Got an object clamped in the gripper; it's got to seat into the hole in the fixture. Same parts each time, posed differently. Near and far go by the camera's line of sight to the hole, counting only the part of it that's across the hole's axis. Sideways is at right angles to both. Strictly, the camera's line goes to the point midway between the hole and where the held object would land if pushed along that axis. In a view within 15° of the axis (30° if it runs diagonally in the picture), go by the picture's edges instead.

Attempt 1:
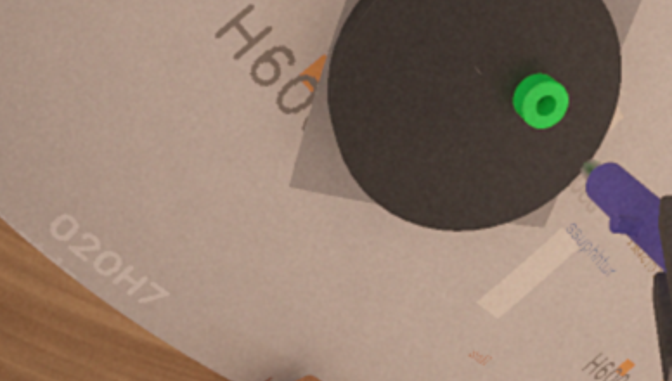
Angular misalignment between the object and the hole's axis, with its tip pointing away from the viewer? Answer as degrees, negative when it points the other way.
4
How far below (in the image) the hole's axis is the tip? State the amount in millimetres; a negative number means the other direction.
4.5
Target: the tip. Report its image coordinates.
(590, 169)
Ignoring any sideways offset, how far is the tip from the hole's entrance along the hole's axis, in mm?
26.8 mm

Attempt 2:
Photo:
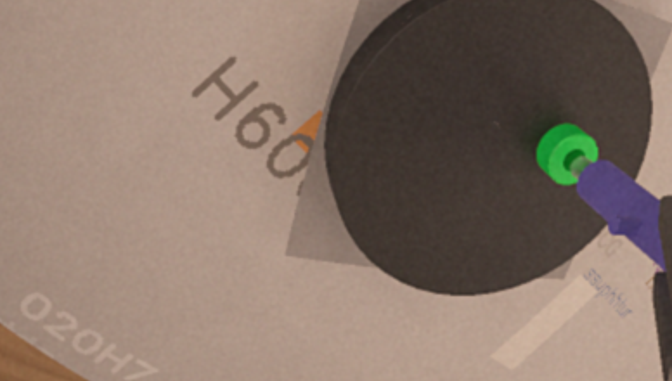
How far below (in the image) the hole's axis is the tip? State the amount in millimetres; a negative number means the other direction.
0.2
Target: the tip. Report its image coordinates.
(579, 166)
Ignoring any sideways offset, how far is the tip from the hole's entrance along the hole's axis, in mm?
2.8 mm

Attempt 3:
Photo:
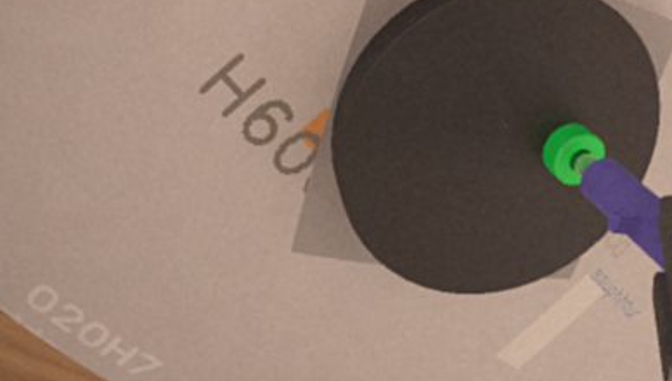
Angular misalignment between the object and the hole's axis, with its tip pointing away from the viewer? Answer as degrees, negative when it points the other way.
0
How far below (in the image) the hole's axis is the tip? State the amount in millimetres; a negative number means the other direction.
0.0
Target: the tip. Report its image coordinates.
(584, 163)
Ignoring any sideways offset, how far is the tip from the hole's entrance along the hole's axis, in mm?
1.9 mm

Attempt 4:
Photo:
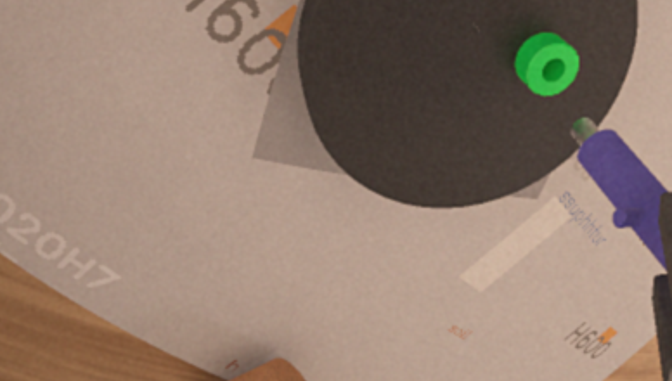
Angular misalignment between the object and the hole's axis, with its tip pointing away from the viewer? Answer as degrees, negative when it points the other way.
-8
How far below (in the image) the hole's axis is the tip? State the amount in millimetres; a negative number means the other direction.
5.2
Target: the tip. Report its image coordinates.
(580, 126)
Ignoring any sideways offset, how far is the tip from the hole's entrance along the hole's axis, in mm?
12.1 mm

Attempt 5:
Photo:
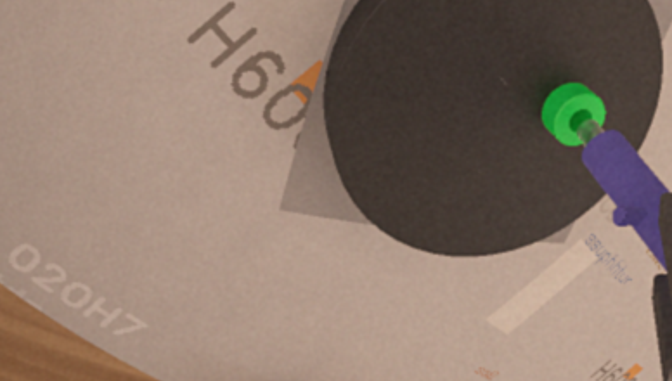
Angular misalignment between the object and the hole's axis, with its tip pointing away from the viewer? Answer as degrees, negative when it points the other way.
-8
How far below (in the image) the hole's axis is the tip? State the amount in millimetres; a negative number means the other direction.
0.3
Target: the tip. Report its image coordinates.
(586, 128)
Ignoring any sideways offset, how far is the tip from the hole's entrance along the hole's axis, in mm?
3.3 mm
